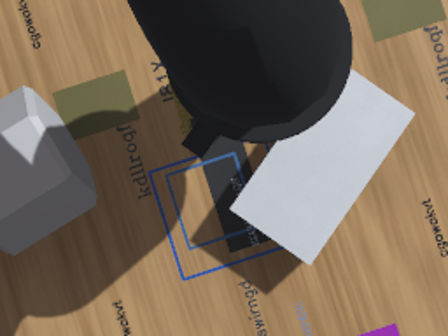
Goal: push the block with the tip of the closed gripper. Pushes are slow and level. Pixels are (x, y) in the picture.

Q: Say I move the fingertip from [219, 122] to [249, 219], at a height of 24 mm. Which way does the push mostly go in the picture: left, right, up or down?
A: down

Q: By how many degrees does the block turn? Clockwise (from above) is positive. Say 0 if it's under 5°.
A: -23
